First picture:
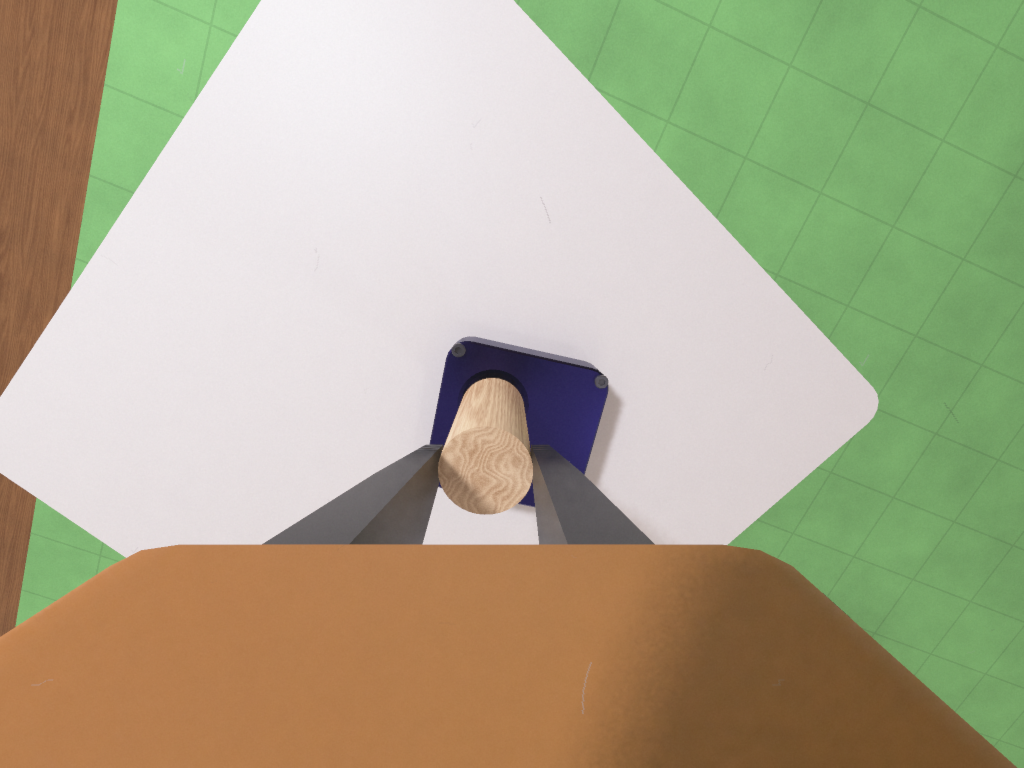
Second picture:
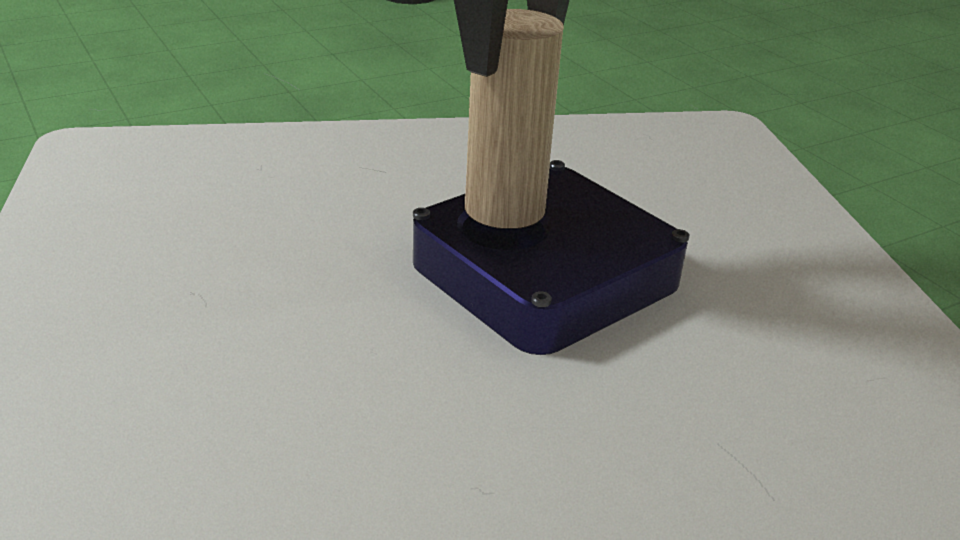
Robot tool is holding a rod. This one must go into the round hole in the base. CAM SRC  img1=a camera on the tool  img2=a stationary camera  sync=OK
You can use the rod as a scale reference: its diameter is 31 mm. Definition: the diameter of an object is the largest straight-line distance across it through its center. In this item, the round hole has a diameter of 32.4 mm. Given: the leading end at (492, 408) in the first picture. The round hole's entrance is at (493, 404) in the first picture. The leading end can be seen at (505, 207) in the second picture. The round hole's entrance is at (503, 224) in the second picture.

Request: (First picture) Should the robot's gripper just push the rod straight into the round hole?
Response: Yes. It's lined up and straight, so slide it straight in.
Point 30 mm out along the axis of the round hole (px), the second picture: (508, 155)
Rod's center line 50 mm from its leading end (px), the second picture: (513, 85)
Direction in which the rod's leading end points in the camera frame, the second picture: [-0.05, 0.83, 0.56]
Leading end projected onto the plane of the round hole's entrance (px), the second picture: (503, 224)
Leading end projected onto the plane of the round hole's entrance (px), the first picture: (493, 404)
